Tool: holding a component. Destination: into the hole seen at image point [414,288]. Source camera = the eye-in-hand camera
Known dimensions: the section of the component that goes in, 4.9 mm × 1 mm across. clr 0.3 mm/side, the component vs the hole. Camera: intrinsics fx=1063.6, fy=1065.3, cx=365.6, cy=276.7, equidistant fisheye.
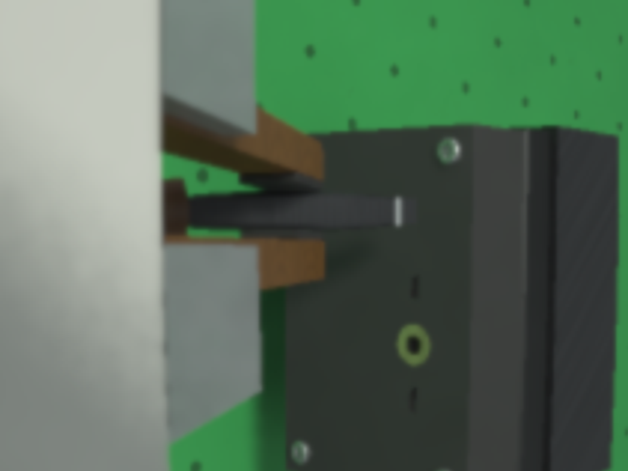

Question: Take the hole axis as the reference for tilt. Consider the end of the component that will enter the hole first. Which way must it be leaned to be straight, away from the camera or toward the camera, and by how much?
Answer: Away from the camera, 13°
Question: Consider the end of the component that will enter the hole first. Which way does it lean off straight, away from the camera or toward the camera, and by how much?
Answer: Toward the camera, 13°
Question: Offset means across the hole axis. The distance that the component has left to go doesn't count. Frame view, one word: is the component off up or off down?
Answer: up
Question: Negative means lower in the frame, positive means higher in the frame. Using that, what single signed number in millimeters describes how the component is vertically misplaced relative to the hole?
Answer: +15.5 mm
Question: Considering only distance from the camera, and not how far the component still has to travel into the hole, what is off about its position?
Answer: It is too close to the camera
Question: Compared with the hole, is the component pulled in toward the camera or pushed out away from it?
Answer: Pulled in
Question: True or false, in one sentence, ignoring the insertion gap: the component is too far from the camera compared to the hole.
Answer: False, it is not too far from the camera.
